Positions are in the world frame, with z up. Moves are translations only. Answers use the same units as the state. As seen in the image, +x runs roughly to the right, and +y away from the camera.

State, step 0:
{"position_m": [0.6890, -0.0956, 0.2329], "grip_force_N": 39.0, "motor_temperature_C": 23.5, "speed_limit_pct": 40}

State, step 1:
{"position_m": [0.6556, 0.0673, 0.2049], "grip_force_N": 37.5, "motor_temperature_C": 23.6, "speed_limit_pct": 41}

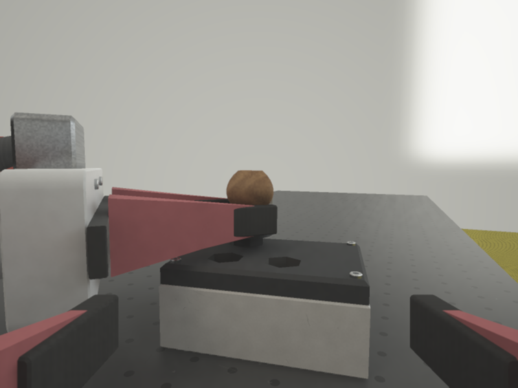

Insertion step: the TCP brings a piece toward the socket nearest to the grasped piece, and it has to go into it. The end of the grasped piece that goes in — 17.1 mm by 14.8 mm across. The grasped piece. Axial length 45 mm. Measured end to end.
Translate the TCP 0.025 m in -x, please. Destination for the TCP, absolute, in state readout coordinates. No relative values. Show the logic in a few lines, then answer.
Now at [0.6556, 0.0673, 0.2049]
Move by [-0.0250, 0.0000, 0.0000]
x: 0.6556 - 0.0250 = 0.6306
y: 0.0673 + 0.0000 = 0.0673
z: 0.2049 + 0.0000 = 0.2049
Answer: [0.6306, 0.0673, 0.2049]
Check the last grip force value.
37.5 N
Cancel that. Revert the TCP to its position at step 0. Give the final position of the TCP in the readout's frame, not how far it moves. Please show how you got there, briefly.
Now at [0.6556, 0.0673, 0.2049]
Move by [0.0334, -0.1629, 0.0280]
x: 0.6556 + 0.0334 = 0.6890
y: 0.0673 - 0.1629 = -0.0956
z: 0.2049 + 0.0280 = 0.2329
Answer: [0.6890, -0.0956, 0.2329]
